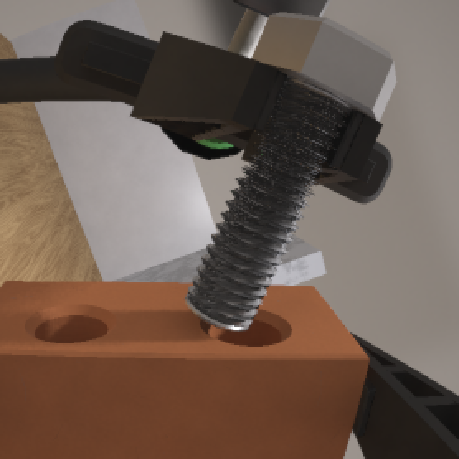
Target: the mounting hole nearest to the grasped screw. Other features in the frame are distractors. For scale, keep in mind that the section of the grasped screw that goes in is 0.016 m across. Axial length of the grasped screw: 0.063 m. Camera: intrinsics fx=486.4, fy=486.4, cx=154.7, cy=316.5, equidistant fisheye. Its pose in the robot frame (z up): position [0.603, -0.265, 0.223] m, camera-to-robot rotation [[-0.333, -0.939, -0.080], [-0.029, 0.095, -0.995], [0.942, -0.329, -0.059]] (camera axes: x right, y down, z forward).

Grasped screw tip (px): (216, 313)
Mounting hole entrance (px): (246, 325)
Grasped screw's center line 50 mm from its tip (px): (315, 96)
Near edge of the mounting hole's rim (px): (245, 341)
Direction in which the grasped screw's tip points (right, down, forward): [-0.36, 0.84, 0.41]
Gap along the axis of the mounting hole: 2.7 mm
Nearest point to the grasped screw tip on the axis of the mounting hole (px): (247, 314)

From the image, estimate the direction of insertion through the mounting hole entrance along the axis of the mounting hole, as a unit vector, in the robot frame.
[-0.89, -0.32, -0.34]

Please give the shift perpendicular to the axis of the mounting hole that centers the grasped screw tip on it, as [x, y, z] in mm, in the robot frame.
[-2.4, 0.0, 6.4]

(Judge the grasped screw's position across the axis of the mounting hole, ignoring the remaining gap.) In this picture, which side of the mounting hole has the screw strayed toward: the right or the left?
It has strayed toward the left.

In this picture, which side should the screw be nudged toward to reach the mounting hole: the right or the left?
It should be nudged toward the right.
